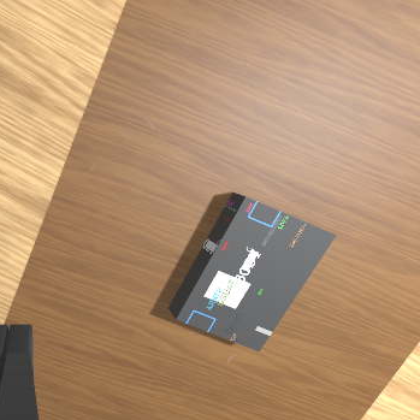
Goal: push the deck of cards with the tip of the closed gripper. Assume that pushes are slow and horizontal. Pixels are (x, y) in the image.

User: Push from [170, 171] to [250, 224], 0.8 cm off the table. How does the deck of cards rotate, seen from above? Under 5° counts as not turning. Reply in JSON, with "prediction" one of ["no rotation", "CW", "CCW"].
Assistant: {"prediction": "CW"}
